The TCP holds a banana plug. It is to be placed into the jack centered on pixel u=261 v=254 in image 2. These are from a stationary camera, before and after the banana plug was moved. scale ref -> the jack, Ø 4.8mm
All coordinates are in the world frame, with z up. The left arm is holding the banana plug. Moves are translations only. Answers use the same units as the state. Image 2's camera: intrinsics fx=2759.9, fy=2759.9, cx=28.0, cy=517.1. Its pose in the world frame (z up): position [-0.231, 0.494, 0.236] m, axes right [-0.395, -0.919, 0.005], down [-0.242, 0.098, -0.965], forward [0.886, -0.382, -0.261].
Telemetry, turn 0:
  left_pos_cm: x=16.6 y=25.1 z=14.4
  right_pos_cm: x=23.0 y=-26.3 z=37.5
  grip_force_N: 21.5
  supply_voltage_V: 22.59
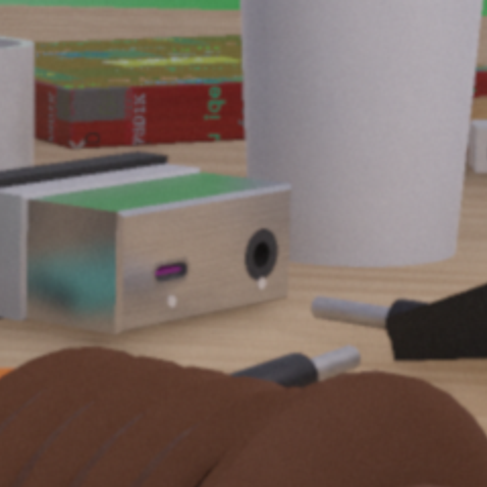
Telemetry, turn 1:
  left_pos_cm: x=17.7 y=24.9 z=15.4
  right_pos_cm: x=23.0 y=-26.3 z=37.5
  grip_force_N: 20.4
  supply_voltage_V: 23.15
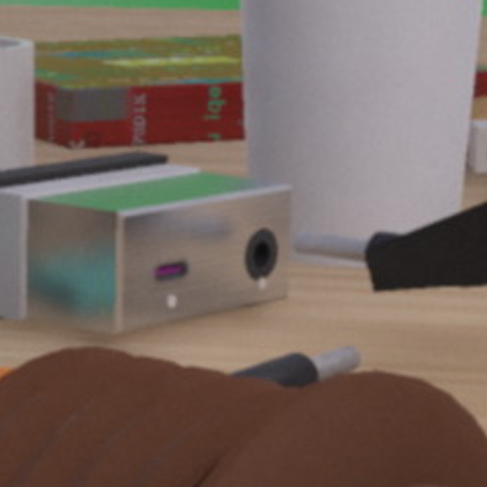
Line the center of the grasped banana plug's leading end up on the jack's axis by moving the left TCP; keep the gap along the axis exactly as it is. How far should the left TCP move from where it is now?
x=0.0 y=0.0 z=-0.3

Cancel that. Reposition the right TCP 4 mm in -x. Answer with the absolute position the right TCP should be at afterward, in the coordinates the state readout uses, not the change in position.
x=22.6 y=-26.3 z=37.5
